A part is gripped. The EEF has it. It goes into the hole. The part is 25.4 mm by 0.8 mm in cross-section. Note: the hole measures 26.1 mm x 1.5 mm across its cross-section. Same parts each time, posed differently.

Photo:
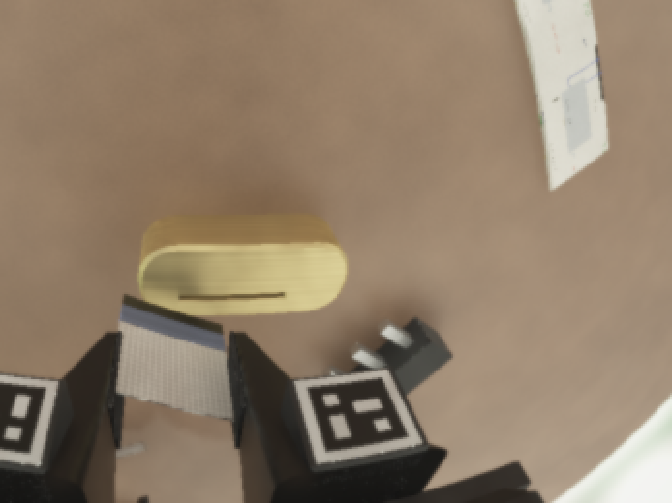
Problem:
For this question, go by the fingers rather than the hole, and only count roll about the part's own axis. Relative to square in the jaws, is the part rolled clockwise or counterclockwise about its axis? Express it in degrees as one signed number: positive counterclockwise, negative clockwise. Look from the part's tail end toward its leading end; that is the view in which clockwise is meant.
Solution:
-22
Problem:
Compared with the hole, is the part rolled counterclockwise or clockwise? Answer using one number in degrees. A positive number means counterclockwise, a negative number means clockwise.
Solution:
-22
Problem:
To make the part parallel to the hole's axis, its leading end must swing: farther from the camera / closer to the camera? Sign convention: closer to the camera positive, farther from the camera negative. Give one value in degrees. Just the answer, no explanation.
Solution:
2
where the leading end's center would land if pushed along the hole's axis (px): (173, 303)
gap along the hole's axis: 3.2 mm

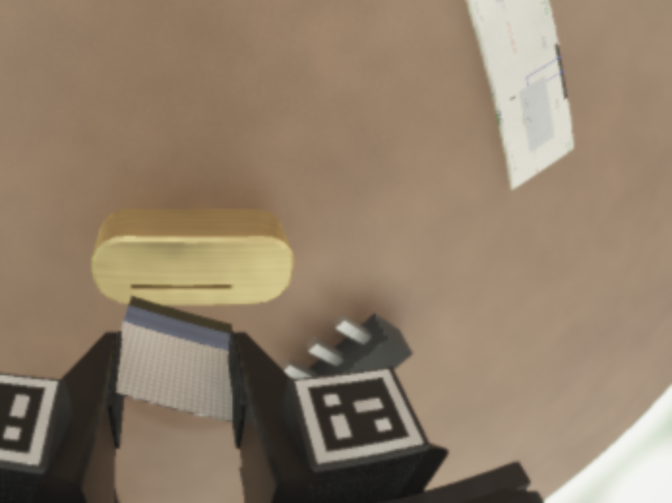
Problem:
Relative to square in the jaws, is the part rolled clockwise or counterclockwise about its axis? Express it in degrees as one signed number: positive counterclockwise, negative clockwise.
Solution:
-17
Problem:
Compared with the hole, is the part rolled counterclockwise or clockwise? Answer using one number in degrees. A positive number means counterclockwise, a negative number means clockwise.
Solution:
-17
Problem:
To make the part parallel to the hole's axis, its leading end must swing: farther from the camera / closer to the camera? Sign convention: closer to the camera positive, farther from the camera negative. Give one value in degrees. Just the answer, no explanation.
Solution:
2
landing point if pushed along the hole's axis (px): (181, 287)
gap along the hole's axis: 9.6 mm

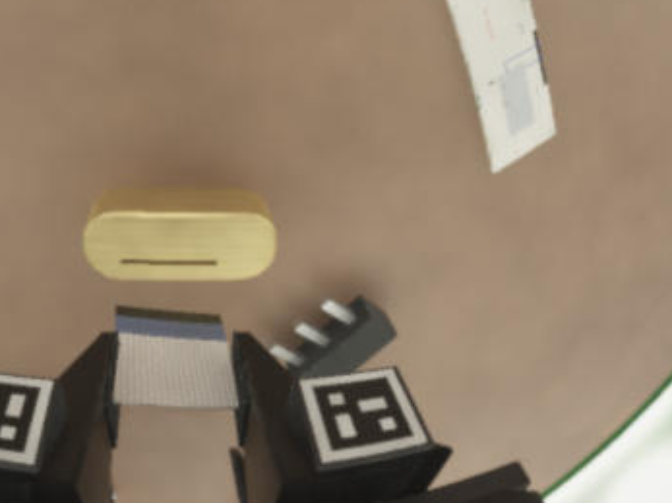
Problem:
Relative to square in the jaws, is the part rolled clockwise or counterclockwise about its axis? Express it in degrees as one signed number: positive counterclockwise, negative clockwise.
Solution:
-10
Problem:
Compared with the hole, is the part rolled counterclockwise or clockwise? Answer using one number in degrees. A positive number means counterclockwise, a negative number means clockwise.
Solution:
-10
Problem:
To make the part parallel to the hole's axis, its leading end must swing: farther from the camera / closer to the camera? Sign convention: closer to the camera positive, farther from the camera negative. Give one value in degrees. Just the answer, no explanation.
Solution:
3
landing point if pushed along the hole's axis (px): (169, 270)
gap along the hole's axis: 17.4 mm

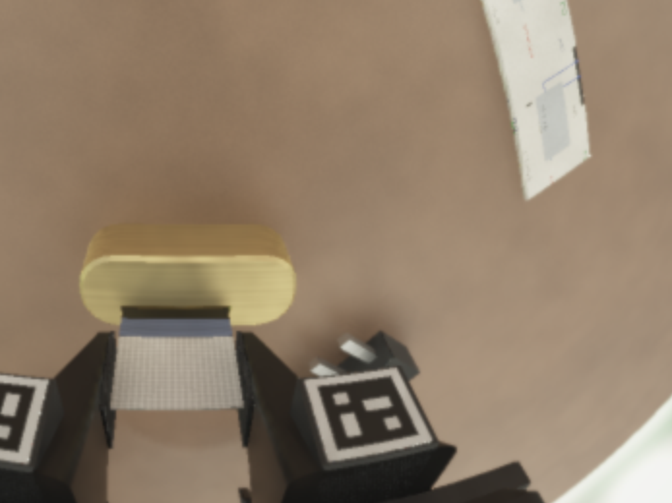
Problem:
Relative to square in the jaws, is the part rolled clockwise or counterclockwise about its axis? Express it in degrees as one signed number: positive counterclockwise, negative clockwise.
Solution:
0
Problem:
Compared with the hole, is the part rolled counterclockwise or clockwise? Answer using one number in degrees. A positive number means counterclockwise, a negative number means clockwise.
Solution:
0
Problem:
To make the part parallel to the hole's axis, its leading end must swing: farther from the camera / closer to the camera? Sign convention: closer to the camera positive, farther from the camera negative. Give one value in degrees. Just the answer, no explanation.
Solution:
0
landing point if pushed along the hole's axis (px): (175, 309)
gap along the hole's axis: 0.2 mm

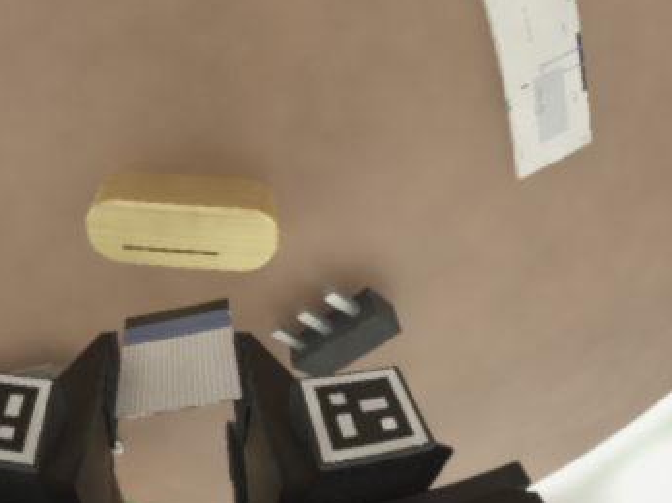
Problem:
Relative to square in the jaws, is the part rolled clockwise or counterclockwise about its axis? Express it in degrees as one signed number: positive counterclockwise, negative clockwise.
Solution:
16
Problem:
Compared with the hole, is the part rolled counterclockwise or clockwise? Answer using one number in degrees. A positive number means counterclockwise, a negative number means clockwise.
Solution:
16
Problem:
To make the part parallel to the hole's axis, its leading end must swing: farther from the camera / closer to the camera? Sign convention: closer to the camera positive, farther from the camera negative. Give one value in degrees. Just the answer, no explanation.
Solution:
9
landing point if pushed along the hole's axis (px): (183, 256)
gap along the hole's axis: 19.7 mm
